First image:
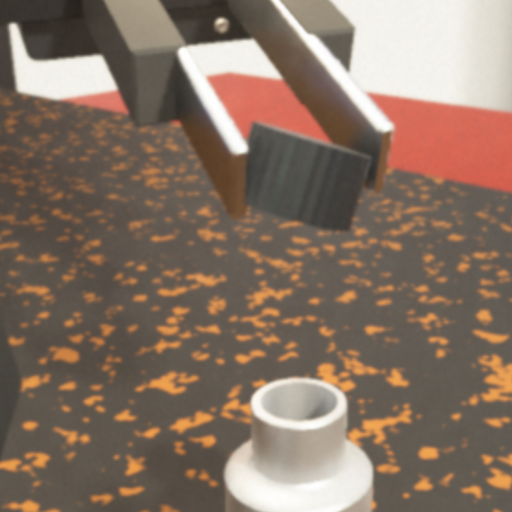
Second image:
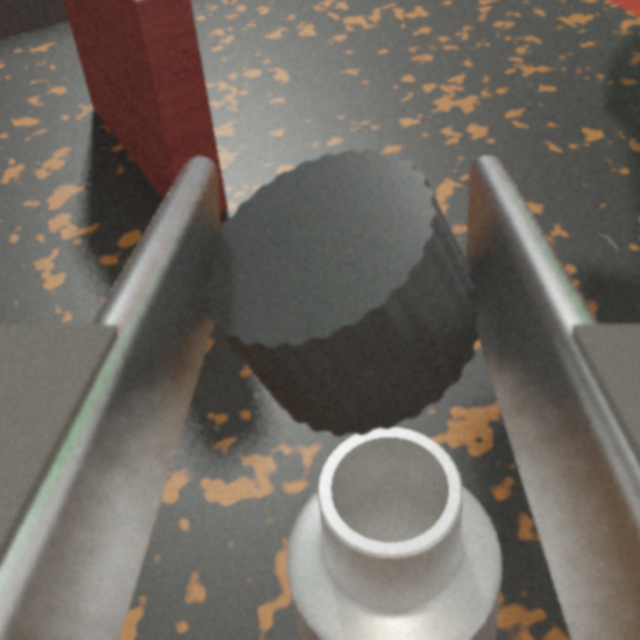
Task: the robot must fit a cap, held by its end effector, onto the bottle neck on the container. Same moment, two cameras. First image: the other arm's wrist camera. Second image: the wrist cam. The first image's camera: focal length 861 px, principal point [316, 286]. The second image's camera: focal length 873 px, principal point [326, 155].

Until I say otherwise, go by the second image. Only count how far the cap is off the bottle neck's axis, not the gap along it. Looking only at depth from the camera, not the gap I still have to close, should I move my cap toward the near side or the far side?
Toward the far side.
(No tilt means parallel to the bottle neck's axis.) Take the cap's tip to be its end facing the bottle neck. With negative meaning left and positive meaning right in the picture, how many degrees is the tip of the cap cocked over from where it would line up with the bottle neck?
20°
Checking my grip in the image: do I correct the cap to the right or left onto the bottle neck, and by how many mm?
Right, 1 mm
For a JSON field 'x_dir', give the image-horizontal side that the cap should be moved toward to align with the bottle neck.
right
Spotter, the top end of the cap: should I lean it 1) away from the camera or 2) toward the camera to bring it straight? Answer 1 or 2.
1
